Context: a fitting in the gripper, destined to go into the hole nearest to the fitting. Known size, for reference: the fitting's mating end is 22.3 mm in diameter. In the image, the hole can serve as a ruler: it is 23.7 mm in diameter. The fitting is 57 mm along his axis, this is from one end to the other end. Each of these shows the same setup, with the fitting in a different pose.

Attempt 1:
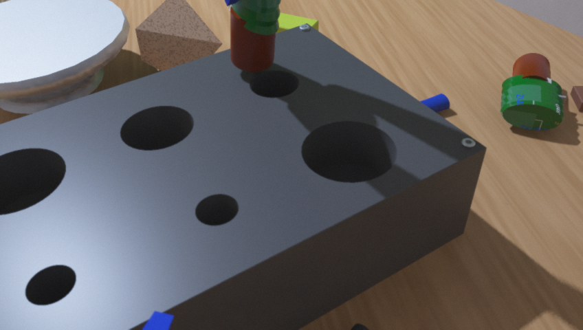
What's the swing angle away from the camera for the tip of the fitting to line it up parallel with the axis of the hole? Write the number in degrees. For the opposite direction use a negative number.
-6

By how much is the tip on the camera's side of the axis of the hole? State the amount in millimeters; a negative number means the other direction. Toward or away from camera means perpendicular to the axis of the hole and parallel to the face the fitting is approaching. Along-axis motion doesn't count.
-15
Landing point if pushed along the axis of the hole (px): (253, 68)

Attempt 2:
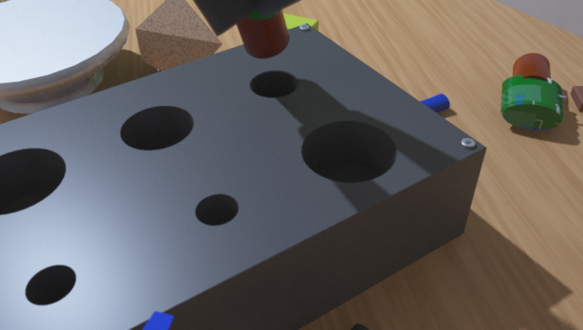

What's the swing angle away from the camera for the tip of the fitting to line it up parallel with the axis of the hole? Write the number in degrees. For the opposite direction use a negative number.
-11

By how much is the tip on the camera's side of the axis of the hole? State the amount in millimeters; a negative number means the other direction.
-6
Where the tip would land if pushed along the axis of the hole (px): (270, 77)

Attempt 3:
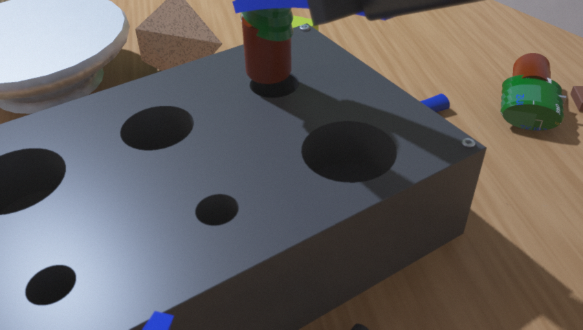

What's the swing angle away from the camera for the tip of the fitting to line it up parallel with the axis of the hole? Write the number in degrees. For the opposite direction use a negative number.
-2

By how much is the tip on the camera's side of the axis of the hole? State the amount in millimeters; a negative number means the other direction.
0
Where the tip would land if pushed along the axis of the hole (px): (269, 84)
